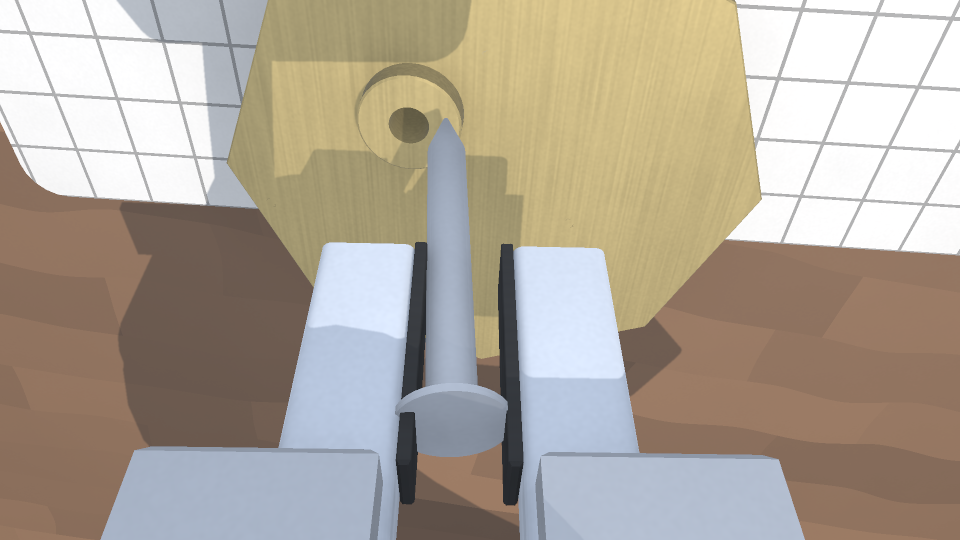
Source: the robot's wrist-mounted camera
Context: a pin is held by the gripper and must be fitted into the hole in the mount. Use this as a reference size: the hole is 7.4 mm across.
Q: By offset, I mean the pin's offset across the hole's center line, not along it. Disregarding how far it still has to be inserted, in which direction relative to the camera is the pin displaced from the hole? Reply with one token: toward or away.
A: toward

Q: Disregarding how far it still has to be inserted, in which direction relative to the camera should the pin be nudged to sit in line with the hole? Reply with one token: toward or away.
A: away

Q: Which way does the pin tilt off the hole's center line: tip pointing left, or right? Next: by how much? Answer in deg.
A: Left, 7°

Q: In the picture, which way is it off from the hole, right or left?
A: right

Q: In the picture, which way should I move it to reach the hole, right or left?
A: left

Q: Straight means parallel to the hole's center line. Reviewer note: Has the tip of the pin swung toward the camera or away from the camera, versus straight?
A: The tip has swung 2° toward the camera.
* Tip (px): (445, 120)
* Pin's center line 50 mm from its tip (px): (450, 357)
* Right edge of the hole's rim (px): (428, 130)
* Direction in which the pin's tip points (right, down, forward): [-0.05, -0.71, 0.70]
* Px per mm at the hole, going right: 5.5
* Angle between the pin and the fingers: 3°
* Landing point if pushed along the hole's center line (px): (450, 98)
